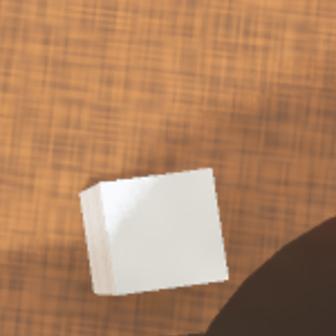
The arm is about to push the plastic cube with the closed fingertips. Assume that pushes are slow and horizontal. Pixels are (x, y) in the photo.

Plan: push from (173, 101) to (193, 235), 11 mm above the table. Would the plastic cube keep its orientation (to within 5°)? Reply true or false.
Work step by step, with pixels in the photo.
In the photo, it goes mostly down.
The center of mass is at (149, 234).
The push's line passes right of the center of mass.
Pushing down, right of the center of mass, turns it clockwise.
Answer: false
